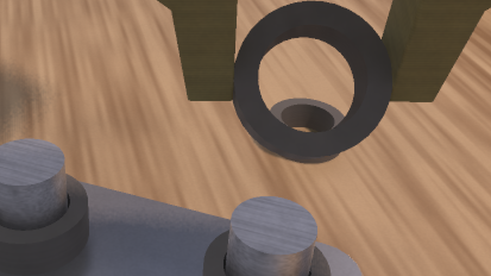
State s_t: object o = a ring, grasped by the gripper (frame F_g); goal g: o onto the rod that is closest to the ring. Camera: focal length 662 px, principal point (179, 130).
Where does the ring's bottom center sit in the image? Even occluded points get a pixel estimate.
(303, 86)

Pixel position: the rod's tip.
(274, 223)

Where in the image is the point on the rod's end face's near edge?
(268, 253)

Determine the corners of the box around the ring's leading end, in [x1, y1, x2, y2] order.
[231, 15, 376, 159]

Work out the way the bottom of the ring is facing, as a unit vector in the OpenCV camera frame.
[0.03, 0.09, 1.00]

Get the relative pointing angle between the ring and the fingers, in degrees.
33°

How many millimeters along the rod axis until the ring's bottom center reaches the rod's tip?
27.5 mm

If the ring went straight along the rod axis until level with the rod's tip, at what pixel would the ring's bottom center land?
(283, 204)

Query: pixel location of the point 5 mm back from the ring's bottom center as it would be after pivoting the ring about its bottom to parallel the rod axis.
(308, 62)

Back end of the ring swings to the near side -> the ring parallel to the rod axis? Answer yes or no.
No

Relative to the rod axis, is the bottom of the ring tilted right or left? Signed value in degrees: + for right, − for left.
-7

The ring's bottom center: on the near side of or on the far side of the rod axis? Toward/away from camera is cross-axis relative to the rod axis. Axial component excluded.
Far side

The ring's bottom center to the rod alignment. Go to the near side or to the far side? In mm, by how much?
Near side, 6.4 mm
